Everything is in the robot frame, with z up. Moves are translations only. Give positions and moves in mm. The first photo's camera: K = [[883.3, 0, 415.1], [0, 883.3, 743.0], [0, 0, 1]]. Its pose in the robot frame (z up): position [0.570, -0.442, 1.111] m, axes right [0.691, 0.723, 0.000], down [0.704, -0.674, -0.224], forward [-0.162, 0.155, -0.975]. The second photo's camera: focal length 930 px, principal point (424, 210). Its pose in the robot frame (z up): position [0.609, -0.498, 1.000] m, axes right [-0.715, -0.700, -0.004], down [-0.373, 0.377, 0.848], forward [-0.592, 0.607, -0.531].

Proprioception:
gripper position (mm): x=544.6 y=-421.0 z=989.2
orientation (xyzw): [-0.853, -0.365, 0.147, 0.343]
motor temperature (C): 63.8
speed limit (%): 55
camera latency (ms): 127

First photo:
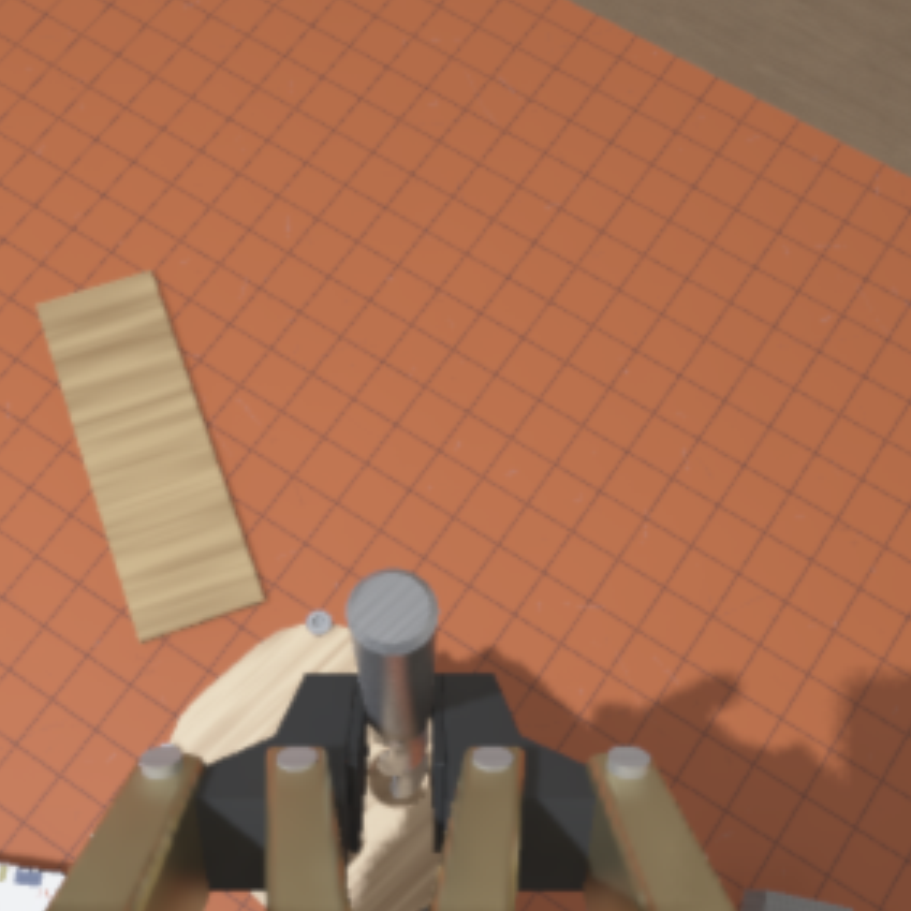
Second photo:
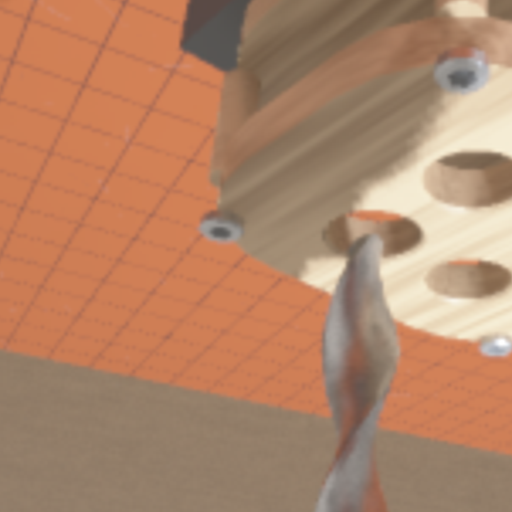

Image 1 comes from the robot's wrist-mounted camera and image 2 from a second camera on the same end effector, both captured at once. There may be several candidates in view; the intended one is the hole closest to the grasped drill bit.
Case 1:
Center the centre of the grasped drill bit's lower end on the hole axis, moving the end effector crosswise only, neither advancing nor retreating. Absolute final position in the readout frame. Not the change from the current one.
x=543.6 y=-421.4 z=989.2

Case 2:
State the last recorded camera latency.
127 ms

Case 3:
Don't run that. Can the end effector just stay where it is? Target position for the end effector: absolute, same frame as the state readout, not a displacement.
x=544.6 y=-421.0 z=989.2
